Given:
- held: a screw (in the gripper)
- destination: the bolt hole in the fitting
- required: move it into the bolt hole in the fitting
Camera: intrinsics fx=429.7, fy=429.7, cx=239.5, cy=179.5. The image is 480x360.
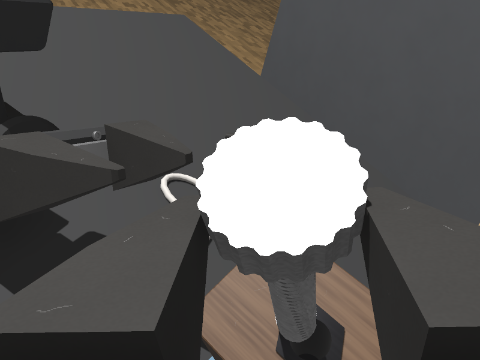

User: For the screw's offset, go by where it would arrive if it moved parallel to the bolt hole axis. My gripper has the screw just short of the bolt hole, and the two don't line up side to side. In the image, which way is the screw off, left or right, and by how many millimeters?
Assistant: Left, 6 mm
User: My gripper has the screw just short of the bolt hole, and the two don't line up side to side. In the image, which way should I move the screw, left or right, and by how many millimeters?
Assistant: Right, 6 mm
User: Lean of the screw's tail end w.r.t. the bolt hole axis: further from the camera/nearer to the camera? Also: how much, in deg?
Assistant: 1° further
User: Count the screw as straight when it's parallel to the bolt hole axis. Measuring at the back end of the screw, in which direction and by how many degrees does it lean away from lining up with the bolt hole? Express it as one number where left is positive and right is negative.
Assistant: +2°
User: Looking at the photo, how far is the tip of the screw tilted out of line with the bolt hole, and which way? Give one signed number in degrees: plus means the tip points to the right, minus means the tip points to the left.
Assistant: 2°
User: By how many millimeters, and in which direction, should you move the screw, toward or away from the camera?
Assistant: 5 mm toward the camera
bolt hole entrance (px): [310, 338]
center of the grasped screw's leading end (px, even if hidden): [296, 322]
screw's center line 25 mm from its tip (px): [293, 299]
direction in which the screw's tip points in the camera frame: [0.14, 0.59, 0.79]
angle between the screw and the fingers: 72°
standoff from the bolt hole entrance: 0.000 m
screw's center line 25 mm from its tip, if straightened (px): [296, 301]
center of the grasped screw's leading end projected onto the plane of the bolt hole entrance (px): [296, 323]
